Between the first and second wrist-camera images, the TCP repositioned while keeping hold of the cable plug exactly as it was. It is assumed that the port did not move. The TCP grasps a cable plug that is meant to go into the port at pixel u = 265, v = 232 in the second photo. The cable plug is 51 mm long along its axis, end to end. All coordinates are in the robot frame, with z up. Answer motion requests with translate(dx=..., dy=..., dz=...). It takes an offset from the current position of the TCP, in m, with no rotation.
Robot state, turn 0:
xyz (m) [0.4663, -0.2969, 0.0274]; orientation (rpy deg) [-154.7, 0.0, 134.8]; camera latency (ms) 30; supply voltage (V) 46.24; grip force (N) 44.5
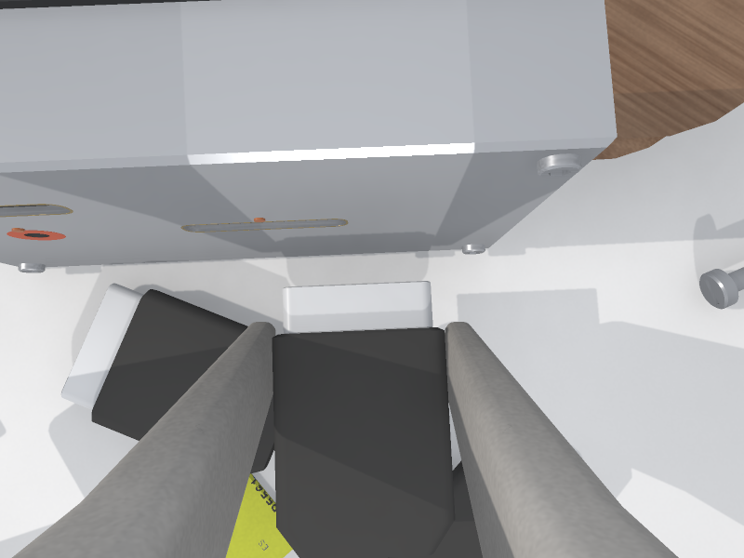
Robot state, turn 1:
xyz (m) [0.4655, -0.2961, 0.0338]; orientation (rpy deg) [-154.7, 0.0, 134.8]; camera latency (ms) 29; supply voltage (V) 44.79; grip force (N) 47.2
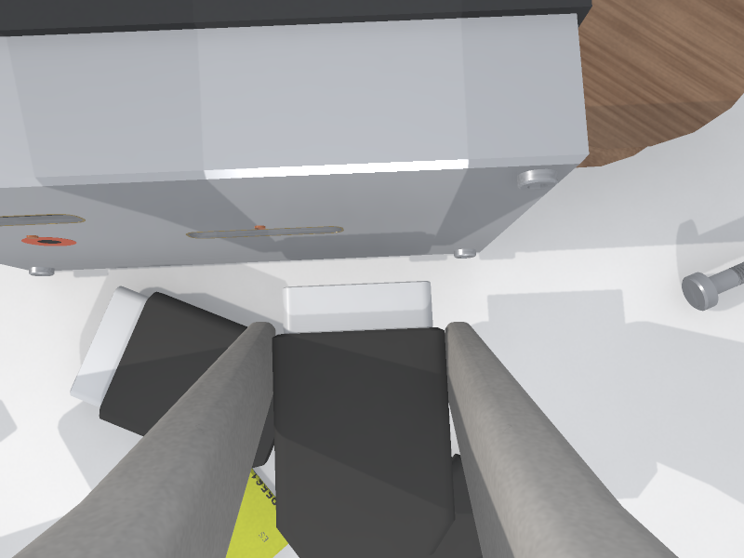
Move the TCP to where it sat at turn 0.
translate(dx=0.0008, dy=-0.0008, dz=-0.0064)
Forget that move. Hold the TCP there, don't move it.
translate(dx=0.0000, dy=0.0000, dz=0.0000)
